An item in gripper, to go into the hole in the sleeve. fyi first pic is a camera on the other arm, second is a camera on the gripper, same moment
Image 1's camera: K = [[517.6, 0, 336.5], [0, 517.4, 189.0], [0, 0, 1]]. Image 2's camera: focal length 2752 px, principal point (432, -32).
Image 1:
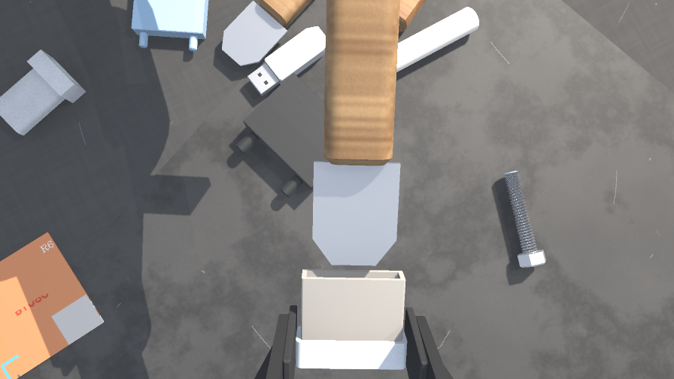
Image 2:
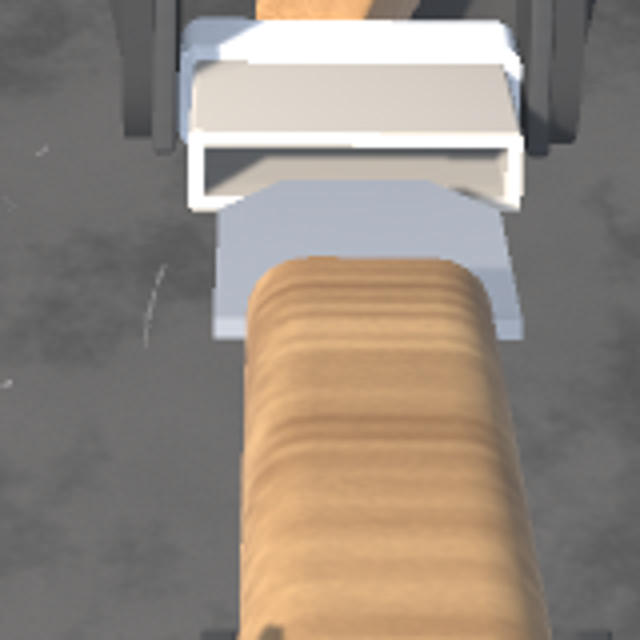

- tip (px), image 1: (353, 264)
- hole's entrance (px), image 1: (353, 274)
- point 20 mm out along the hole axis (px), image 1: (355, 209)
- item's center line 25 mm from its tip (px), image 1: (356, 181)
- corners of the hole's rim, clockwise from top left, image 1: (307, 270), (398, 272), (400, 278), (306, 277)
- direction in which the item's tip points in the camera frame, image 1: [-0.03, 0.98, 0.22]
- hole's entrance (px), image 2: (355, 172)
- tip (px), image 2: (356, 184)
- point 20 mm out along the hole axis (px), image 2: (362, 259)
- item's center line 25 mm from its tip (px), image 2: (365, 299)
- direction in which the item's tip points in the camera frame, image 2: [-0.06, -0.30, 0.95]
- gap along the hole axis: 3 mm
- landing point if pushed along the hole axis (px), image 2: (355, 172)
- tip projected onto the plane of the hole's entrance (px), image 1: (353, 274)
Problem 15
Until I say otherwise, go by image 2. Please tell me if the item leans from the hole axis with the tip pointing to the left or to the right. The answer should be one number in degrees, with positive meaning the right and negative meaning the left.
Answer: 0
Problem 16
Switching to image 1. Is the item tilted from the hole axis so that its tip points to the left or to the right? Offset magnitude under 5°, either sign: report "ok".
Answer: ok
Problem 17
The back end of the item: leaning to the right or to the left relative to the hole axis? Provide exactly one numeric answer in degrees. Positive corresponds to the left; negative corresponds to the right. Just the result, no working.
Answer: 0
